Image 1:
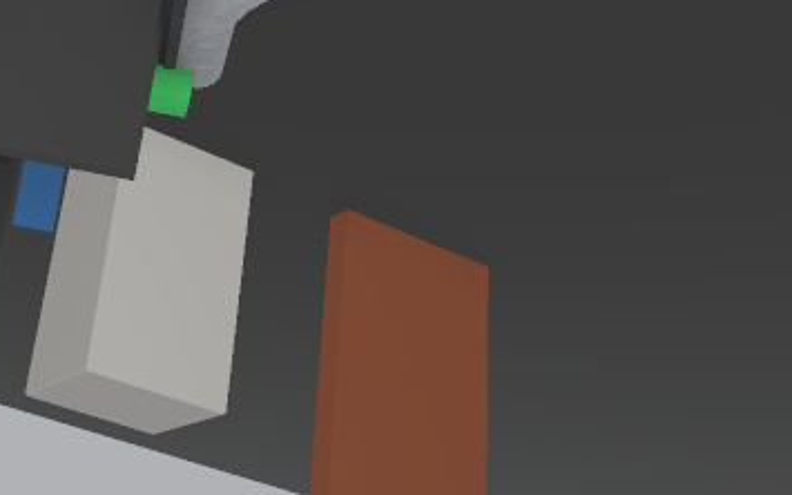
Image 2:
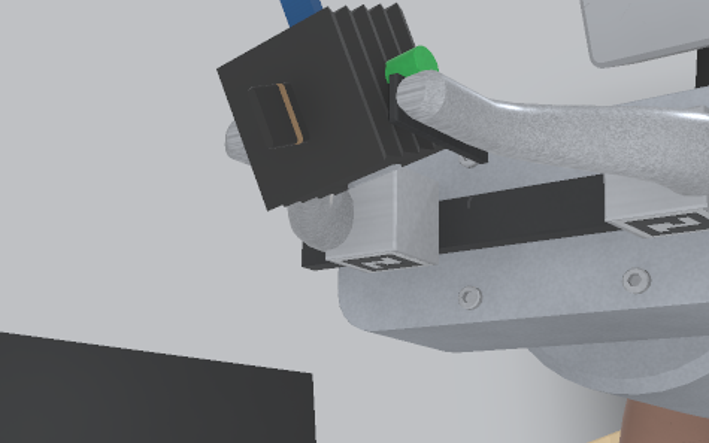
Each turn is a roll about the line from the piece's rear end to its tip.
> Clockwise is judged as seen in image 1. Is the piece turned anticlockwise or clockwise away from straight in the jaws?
clockwise
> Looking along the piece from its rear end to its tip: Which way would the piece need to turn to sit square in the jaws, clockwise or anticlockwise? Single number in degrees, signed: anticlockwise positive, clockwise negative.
10.8
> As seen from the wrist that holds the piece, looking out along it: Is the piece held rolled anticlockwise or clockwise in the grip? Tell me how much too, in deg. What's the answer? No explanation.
10.8 deg clockwise
